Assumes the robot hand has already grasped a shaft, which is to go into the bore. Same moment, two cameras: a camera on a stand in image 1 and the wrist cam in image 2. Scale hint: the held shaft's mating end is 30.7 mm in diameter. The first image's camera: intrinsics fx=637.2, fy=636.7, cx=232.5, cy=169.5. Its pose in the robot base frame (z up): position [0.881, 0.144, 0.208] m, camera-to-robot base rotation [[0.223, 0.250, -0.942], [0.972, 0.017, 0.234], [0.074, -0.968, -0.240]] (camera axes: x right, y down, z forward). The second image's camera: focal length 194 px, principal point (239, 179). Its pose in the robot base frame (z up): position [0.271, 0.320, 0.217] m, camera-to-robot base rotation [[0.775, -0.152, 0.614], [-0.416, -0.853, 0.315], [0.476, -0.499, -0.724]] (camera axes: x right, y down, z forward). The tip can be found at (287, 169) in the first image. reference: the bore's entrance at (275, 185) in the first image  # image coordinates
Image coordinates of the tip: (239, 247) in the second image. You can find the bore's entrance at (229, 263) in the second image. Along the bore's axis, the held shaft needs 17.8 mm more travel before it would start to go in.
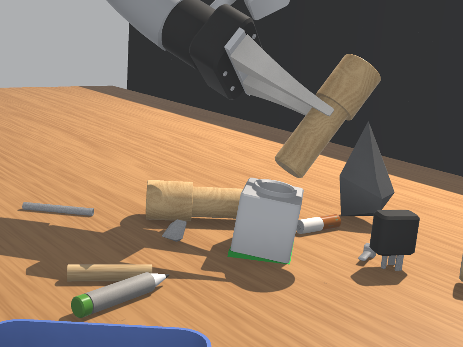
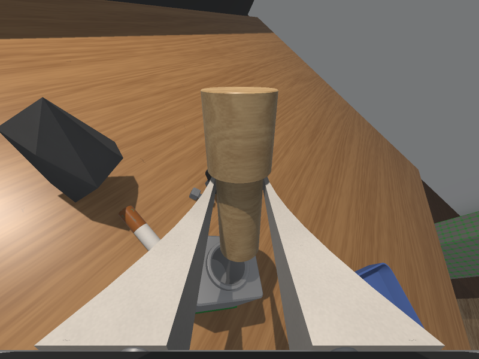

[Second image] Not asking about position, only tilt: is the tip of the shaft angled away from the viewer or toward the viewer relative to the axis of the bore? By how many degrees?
Away, 8°
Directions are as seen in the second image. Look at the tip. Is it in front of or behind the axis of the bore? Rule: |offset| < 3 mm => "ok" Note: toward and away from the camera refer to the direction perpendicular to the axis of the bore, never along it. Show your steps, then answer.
The second image: tip at (239, 247), bore at (229, 263)
The first image: tip at (287, 169), bore at (275, 185)
Let g be the gap along the axis, d the offset away from the second image's camera, and s the offset downward in the second image
s ≈ -5.6 mm
In the second image it looks 12.7 mm out along the axis: 0.5 g + 0.86 d + 0.03 s = 12.7
In the first image it looks 16.8 mm out along the axis: 0.96 g - 0.23 d - 0.12 s = 16.8
Solving: g = 17.9 mm, d = 4.6 mm
=> Behind
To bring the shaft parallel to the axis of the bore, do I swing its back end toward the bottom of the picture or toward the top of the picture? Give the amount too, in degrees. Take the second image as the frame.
Down, 33°
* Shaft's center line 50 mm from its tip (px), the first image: (320, 124)
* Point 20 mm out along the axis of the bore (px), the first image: (279, 164)
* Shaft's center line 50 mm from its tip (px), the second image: (239, 195)
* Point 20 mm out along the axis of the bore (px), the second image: (240, 255)
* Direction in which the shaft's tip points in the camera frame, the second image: [0.00, 0.88, 0.48]
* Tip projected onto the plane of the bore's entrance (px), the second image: (229, 254)
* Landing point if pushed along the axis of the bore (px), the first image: (283, 187)
